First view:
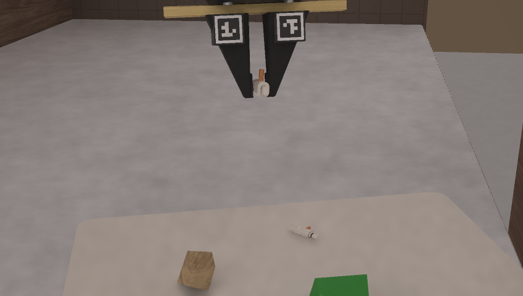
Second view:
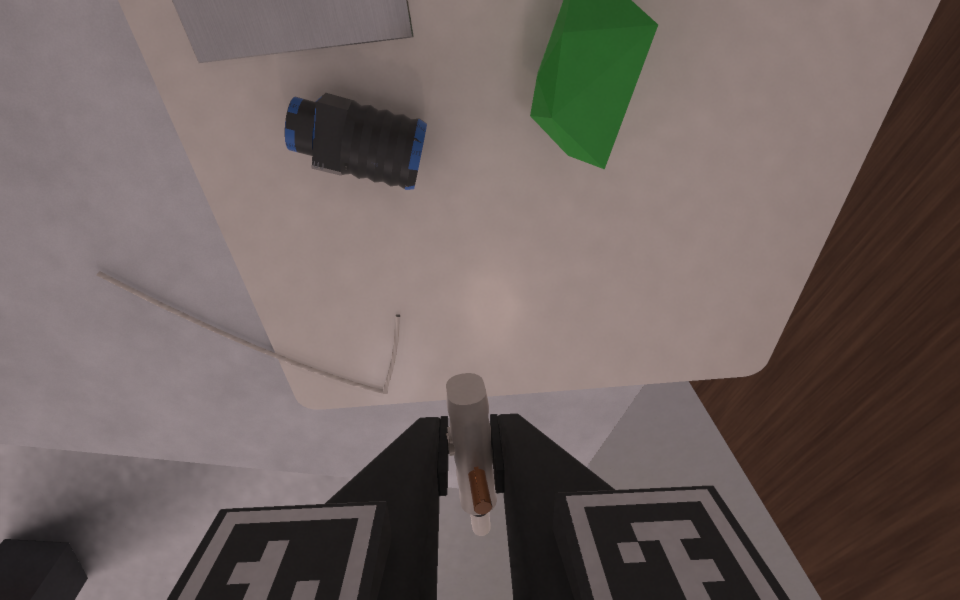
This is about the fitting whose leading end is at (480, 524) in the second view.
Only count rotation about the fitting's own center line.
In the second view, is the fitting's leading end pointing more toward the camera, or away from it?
Away
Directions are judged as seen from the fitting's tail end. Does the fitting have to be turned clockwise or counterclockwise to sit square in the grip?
Clockwise
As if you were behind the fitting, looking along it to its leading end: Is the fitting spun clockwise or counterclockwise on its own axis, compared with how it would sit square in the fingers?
Counterclockwise
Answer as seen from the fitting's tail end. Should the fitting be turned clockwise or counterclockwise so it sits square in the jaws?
Clockwise
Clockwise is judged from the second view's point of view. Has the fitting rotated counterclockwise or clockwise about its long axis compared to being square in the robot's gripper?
Counterclockwise
